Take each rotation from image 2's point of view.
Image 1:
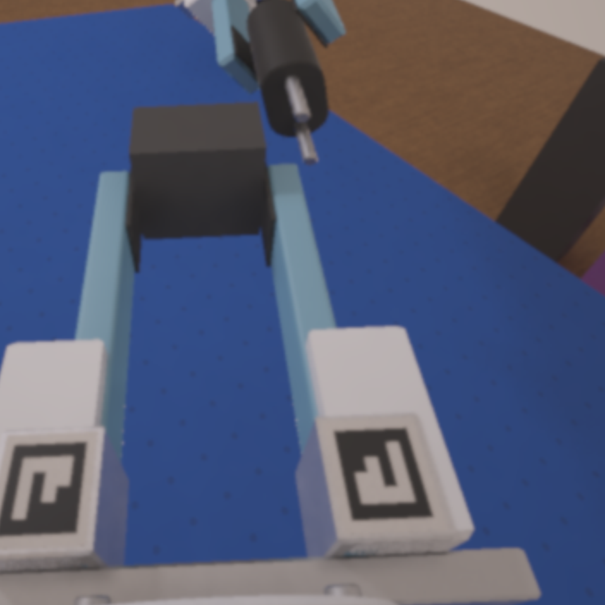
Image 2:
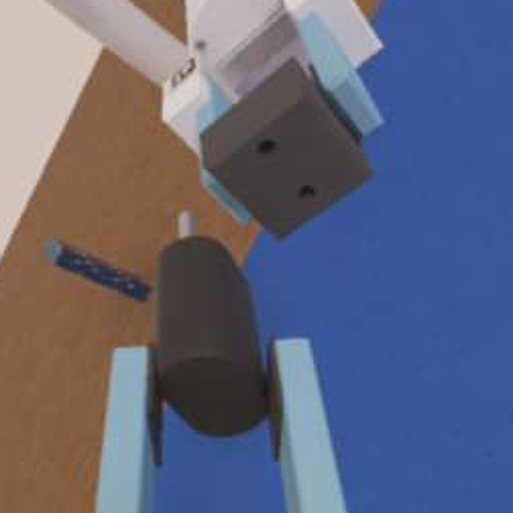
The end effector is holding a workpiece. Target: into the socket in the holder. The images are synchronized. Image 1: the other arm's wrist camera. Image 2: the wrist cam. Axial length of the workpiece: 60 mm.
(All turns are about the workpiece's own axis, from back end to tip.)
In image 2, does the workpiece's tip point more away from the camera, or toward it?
Away

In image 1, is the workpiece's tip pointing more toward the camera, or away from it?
Toward

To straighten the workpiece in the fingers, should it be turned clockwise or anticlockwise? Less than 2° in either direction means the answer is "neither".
Clockwise
